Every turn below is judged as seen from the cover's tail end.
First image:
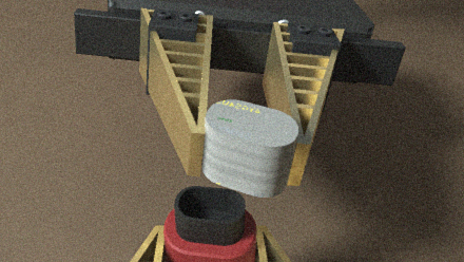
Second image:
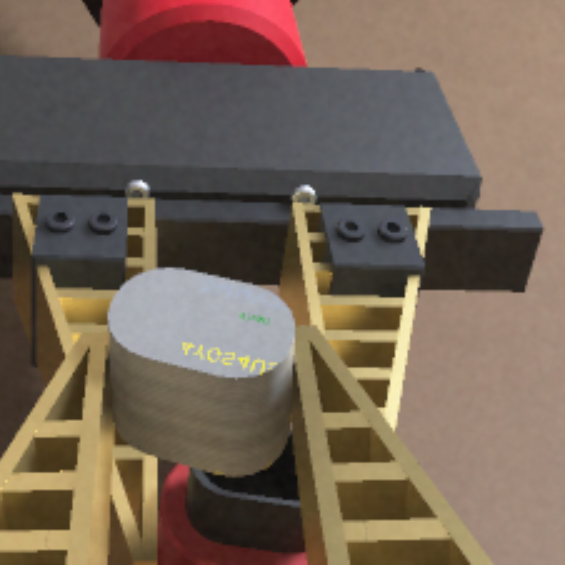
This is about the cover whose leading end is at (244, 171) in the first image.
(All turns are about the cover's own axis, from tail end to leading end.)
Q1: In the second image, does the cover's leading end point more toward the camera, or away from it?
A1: Away
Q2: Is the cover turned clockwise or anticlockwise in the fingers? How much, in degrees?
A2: Clockwise, 19 degrees
